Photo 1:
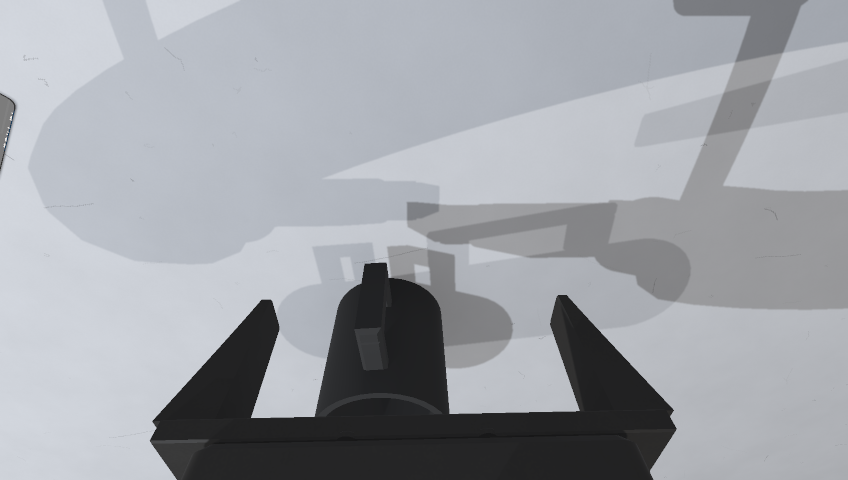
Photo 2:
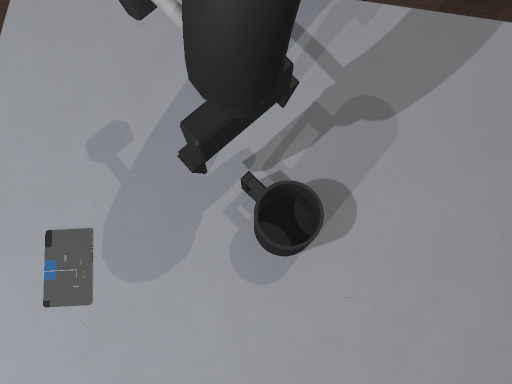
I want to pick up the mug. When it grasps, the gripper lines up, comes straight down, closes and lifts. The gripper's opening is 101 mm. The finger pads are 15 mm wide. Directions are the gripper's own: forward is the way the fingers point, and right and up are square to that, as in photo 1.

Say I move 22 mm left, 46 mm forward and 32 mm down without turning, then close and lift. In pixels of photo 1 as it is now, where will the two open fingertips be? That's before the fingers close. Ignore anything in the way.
(270, 292) and (472, 289)

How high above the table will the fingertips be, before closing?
41 mm

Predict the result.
It's held firmly, and lifts cleanly.

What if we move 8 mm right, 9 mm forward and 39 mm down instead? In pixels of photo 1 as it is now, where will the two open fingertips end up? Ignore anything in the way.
(319, 362) and (549, 357)

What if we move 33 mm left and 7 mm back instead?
(173, 329) and (465, 324)

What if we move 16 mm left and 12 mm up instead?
(222, 288) and (515, 284)

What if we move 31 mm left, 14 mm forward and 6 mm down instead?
(210, 300) and (464, 296)
